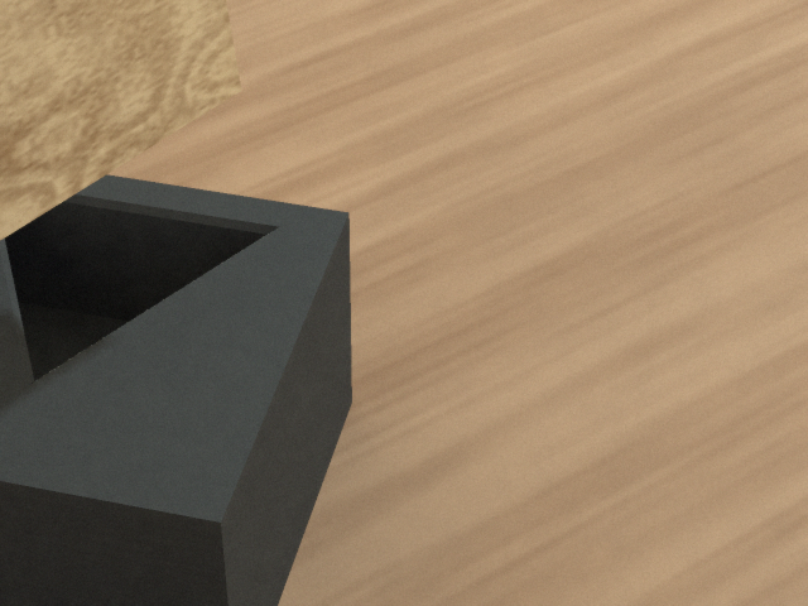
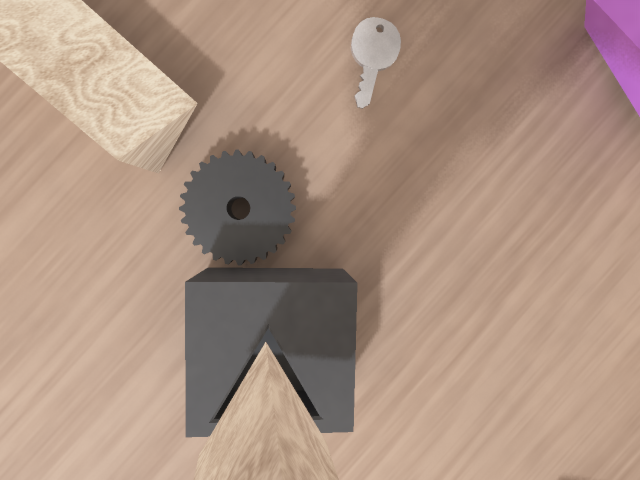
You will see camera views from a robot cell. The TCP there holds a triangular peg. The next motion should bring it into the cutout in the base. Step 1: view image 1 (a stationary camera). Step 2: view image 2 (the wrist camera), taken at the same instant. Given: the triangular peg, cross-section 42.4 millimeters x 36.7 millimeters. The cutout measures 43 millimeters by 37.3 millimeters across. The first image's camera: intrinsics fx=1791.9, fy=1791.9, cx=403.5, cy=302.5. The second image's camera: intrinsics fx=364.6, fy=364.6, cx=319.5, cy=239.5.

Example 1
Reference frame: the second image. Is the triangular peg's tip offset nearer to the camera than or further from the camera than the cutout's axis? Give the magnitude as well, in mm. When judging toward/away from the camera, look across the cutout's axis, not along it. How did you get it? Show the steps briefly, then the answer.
The second image: tip at (265, 413), cutout at (267, 389)
The first image: tip at (64, 132), cutout at (99, 259)
Let g be the gap along the axis, d the offset away from the second image's camera, and s the offset to the right in the second image
s ≈ 0.2 mm
In the second image it looks 7.5 mm out along the axis: 0.44 g + 0.9 d = 7.5
In the first image it looks 17.3 mm out along the axis: 0.77 g + 0.55 d + 0.34 s = 17.3
Solving: g = 25.2 mm, d = -4.0 mm
Answer: 4.0 mm nearer

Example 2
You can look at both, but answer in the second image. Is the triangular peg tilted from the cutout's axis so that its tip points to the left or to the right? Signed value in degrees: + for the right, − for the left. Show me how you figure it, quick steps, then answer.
Tip at (265, 413)
20 mm back along its center line: (267, 451)
If it were straight, that would be at (260, 451)
The difference has a component of 7.3 px to the right
At about 3.59 px/mm, that's 7.3 / 3.59 = 2.0 mm
Its back end leans asin(2.0 / 20) = 6° that way, so its tip points to the left
Answer: -6
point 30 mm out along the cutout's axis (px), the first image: (75, 88)
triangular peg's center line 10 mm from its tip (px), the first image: (47, 69)
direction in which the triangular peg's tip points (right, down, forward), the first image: [0.09, 0.76, 0.64]
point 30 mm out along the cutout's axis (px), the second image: (262, 433)
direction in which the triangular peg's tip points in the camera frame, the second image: [-0.19, -0.07, 0.98]
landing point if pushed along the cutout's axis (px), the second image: (269, 379)
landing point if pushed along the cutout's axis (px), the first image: (85, 276)

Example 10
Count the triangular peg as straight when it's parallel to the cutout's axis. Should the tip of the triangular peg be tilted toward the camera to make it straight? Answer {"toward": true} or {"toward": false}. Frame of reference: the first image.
{"toward": false}

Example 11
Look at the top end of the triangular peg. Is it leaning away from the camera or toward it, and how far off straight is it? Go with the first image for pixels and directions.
Away from the camera, 3 degrees
